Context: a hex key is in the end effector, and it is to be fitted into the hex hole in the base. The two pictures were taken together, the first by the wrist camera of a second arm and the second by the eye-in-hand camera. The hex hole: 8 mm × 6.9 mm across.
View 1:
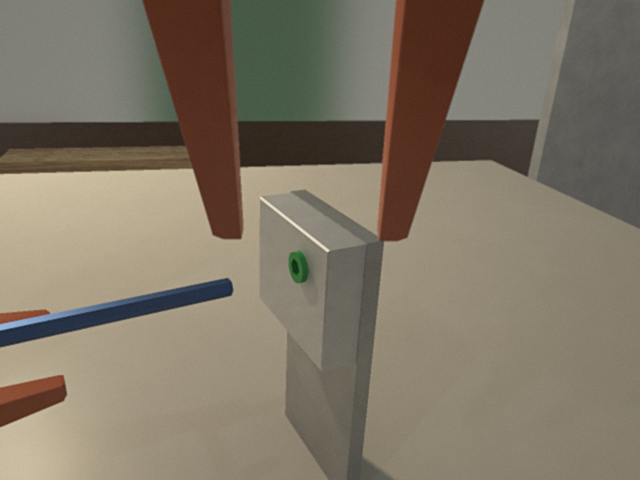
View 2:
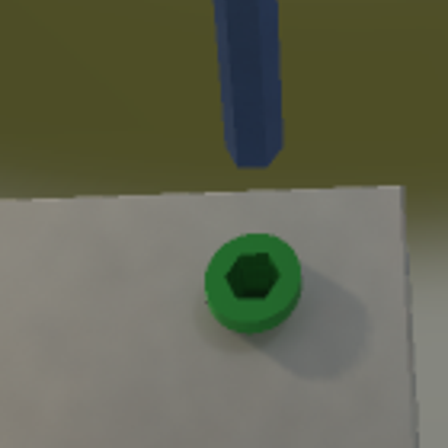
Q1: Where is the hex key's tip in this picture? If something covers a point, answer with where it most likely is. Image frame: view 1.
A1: (230, 286)
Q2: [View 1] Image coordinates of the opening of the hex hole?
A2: (295, 267)
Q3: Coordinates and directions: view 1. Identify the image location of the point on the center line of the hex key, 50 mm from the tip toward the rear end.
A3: (94, 315)
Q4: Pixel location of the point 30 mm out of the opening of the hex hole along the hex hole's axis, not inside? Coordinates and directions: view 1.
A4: (226, 280)
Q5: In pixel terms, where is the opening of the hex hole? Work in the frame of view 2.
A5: (252, 275)
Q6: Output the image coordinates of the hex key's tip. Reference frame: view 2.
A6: (254, 148)
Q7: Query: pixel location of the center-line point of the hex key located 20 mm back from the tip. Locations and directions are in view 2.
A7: (247, 36)
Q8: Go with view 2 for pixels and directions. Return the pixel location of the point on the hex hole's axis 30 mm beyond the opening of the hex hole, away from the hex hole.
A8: (234, 135)
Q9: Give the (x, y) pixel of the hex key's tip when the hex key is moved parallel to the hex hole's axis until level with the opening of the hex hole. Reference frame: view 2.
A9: (270, 285)
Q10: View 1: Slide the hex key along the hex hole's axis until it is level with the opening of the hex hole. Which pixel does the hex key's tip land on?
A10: (297, 273)
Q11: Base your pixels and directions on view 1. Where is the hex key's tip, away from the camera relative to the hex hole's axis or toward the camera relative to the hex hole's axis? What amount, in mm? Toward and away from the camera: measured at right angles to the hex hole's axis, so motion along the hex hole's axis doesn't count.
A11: toward, 2 mm
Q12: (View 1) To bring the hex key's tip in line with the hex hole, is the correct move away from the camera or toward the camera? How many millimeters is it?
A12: away, 2 mm
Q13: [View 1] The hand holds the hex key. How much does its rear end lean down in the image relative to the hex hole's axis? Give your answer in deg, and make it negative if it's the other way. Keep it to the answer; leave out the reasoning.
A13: 1
